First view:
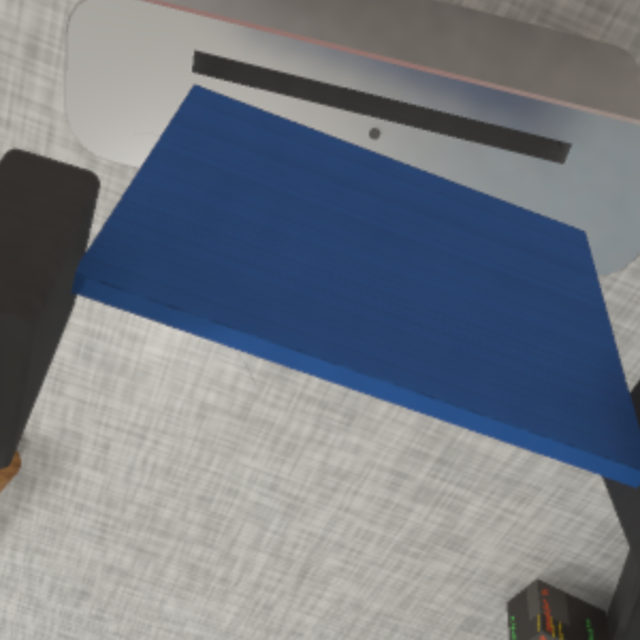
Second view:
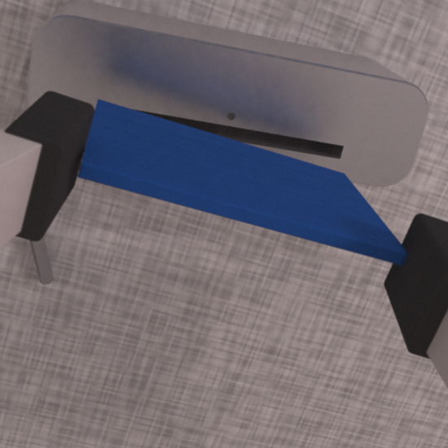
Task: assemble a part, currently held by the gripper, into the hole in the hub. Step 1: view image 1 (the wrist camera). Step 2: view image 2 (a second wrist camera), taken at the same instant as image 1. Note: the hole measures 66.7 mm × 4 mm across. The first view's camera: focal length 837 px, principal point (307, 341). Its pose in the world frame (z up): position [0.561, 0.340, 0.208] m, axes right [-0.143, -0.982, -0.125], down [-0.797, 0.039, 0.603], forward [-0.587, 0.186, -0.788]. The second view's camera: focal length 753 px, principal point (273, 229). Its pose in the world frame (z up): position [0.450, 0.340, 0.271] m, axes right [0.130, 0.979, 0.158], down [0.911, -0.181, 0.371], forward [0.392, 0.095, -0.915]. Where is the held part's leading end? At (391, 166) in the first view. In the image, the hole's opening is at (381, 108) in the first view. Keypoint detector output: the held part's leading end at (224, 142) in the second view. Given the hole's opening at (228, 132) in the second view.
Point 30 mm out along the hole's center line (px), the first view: (370, 187)
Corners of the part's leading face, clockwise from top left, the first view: (194, 83), (585, 230), (576, 244), (190, 100)
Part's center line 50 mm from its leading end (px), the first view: (370, 366)
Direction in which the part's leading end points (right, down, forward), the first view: [0.13, -0.60, 0.79]
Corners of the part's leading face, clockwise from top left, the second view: (98, 98), (344, 173), (340, 182), (95, 109)
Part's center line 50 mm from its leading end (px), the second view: (250, 211)
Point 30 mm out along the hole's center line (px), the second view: (241, 164)
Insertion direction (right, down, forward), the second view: [-0.16, -0.37, 0.91]
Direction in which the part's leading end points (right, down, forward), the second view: [-0.16, -0.37, 0.91]
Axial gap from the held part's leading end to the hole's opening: 18 mm
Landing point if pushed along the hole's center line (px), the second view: (218, 125)
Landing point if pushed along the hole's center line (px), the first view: (396, 121)
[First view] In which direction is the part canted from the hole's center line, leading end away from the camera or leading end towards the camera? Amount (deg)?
0°
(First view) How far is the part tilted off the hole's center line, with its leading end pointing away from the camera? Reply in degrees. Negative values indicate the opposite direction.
0
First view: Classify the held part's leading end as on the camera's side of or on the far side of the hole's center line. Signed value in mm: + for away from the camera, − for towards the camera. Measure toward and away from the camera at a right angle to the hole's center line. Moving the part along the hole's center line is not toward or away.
2
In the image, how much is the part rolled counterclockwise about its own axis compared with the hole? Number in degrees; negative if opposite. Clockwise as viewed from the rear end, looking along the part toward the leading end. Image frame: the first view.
-7
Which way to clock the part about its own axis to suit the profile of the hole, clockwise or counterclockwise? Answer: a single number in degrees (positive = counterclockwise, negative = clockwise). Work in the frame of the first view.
7
